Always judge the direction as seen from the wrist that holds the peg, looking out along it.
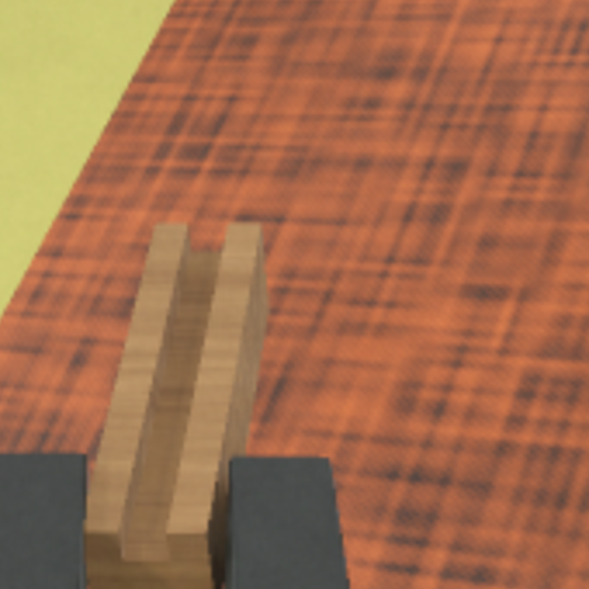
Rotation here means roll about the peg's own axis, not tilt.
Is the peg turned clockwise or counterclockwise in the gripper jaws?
counterclockwise
